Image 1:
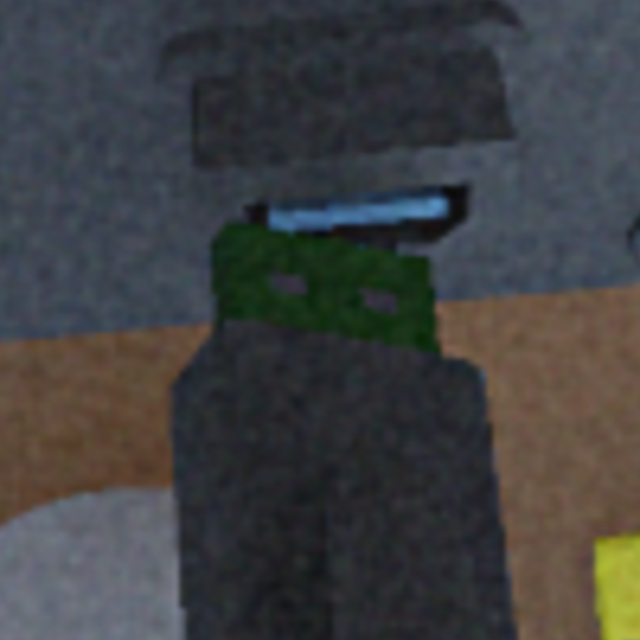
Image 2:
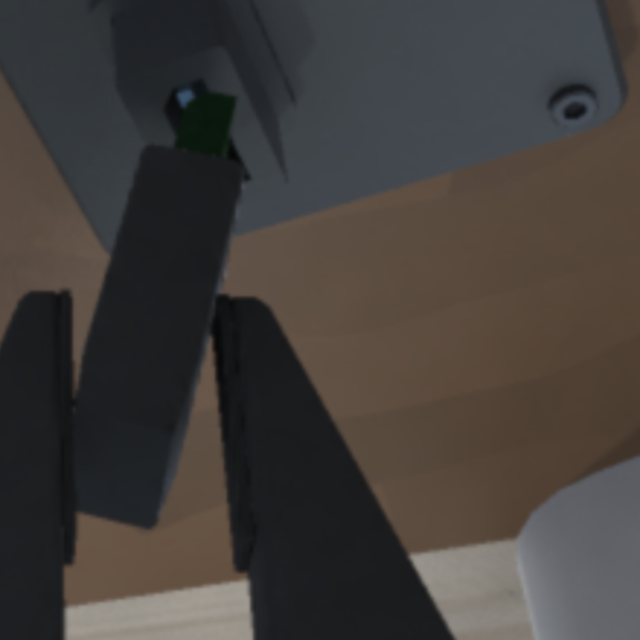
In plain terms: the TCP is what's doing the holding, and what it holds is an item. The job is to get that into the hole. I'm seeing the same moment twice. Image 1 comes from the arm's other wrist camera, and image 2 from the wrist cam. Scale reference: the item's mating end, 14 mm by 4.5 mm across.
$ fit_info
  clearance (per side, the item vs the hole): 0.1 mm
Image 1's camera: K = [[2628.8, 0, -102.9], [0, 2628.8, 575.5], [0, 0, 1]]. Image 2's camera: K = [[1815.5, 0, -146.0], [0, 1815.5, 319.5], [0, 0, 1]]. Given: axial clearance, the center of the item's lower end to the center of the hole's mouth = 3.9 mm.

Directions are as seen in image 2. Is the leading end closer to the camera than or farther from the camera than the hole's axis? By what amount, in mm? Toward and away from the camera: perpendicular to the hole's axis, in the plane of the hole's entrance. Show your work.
Image 2: leading end at [204, 141], hole at [204, 137]
Image 1: leading end at [313, 255], hole at [357, 222]
Let g be the gap along the axis, d the offset away from image 2's camera, and s the offset to the right in image 2
s ≈ 0.0 mm
In image 2 it looks 0.3 mm out along the axis: 0.67 g + 0.74 d = 0.3
In image 1 it looks -3.0 mm across the axis (right is positive): 0.94 d + 0.33 s = -3.0
Solving: g = 4.0 mm, d = -3.2 mm
Answer: 3.2 mm closer
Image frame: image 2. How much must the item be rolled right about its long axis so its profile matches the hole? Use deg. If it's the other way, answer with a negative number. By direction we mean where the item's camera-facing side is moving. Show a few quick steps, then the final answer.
Across its leading end, its midline runs from [180, 136] to [228, 145]
Matched to the hole, that would run from [182, 143] to [227, 138]
So it's rolled about 26° right
Answer: -26
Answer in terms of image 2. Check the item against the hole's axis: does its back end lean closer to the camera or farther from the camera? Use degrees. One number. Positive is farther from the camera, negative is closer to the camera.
+4
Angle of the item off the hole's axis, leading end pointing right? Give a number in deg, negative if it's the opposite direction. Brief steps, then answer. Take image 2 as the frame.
Leading end at [204, 141]
30 mm back along its center line: [135, 399]
If it were straight, that would be at [232, 385]
The difference has a component of 99.2 px left
At about 12.15 px/mm, that's 99.2 / 12.15 = 8.2 mm
Its back end leans asin(8.2 / 30) = 16° that way, so its leading end points right
Answer: +16
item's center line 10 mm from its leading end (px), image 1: [326, 389]
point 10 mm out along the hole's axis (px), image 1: [371, 323]
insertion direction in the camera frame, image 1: [0.03, -0.72, 0.70]
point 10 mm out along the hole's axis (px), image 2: [212, 210]
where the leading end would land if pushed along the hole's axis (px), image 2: [201, 113]
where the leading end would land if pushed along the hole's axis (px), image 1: [309, 217]
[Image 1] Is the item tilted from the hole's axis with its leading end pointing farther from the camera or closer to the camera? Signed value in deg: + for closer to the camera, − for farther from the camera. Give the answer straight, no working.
+16
